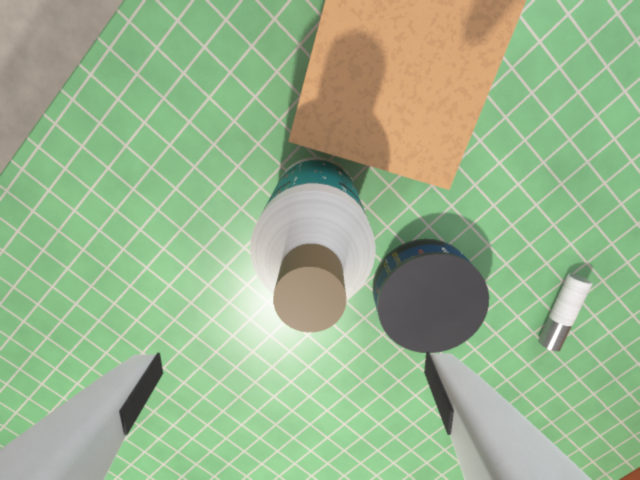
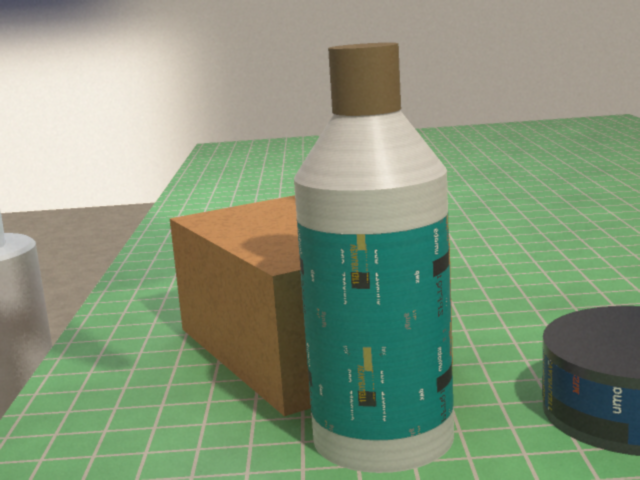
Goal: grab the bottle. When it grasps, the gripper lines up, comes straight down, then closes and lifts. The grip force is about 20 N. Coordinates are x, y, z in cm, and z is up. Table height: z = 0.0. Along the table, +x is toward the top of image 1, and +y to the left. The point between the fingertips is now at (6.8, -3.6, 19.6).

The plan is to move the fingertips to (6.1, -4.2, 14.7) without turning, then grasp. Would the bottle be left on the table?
Yes.

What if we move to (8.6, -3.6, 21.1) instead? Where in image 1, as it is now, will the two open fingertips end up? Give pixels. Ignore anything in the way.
(134, 341) and (443, 340)

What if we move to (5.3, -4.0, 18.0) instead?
(193, 369) and (420, 369)
